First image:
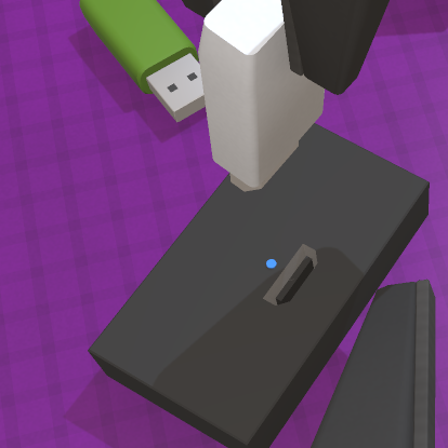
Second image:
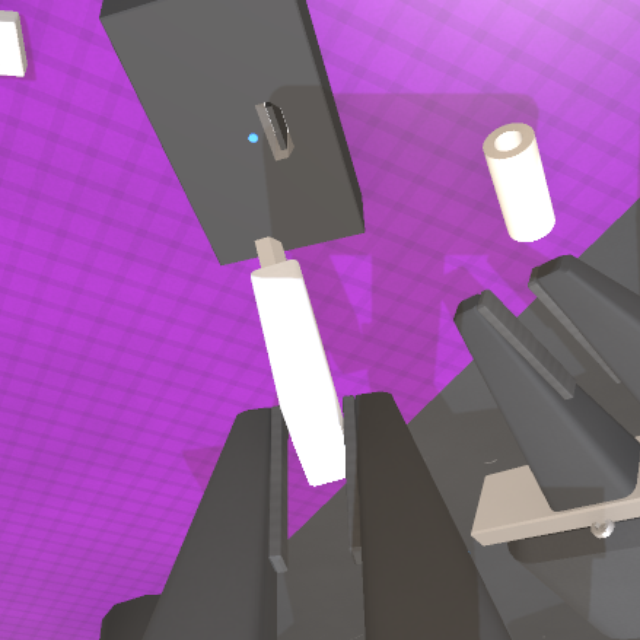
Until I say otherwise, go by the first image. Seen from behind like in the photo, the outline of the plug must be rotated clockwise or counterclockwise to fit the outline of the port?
counterclockwise

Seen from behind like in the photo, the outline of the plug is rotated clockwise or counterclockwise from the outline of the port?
clockwise

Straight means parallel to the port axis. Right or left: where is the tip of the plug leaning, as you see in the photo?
left

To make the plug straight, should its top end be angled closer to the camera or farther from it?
It should be angled farther from the camera.
